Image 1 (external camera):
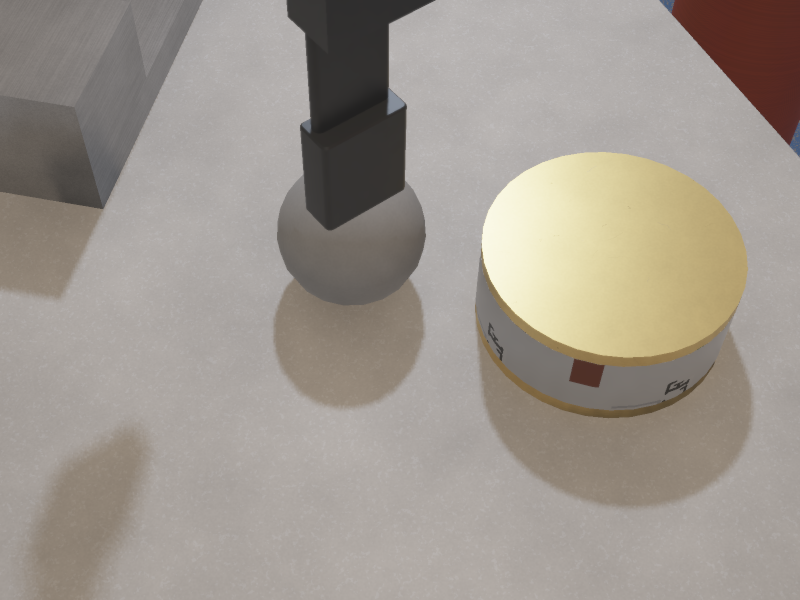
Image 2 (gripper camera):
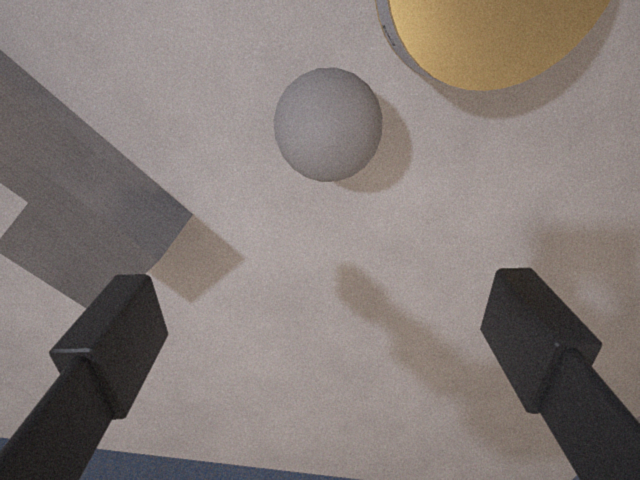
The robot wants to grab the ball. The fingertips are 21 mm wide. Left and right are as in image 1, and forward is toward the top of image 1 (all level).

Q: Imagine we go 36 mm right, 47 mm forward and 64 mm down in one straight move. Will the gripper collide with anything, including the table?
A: No
